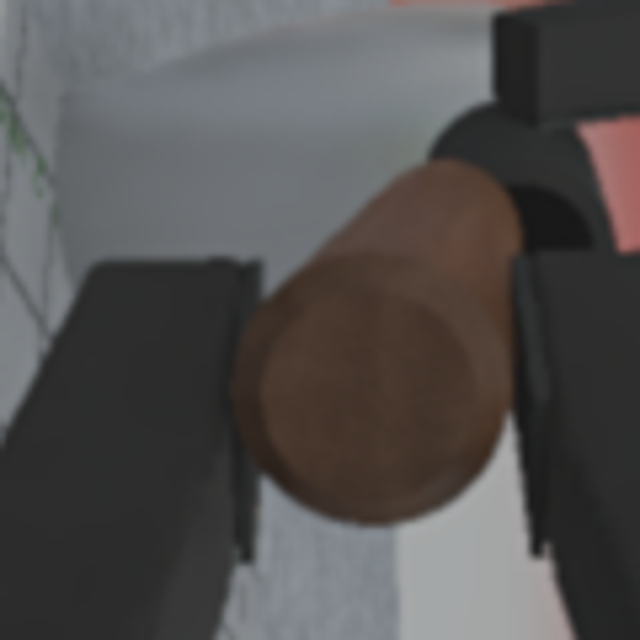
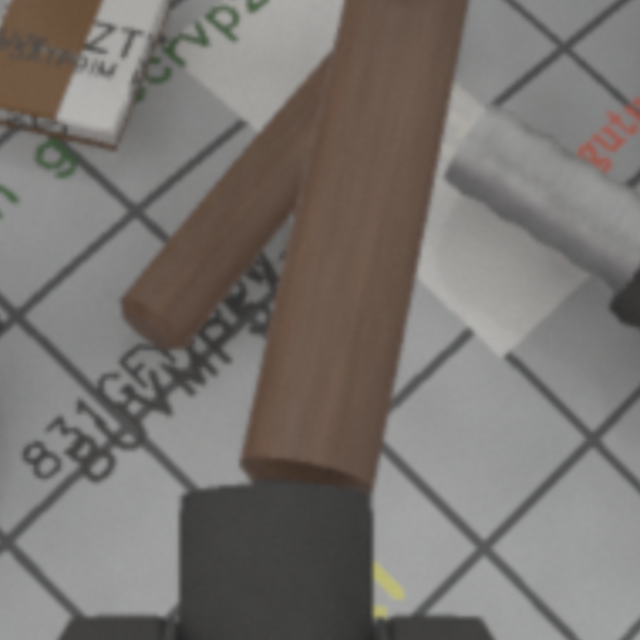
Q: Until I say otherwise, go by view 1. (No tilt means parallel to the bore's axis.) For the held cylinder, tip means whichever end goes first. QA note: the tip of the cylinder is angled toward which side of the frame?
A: Right
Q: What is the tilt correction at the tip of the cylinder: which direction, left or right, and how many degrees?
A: Left, 2°
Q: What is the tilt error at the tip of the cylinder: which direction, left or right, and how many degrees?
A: Right, 2°
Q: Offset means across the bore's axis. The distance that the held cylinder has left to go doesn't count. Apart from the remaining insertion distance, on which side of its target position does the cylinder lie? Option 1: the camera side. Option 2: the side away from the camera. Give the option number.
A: 1
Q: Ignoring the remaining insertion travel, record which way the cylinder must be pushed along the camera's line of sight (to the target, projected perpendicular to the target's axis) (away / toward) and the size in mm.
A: Away, 3 mm
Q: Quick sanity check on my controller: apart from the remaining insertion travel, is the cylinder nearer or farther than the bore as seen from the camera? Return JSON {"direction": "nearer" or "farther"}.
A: {"direction": "nearer"}
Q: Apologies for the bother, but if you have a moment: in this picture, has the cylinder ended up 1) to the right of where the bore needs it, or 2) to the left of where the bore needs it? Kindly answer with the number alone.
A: 2
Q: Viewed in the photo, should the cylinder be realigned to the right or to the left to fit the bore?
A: Right
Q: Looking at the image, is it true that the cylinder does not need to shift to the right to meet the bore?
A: No
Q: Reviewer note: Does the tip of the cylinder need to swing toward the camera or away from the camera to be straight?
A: The tip needs to swing 12° toward the camera.
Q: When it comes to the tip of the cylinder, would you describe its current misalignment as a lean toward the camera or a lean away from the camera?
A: Away
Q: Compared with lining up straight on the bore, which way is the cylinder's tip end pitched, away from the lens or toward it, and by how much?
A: Away from the lens, 12°
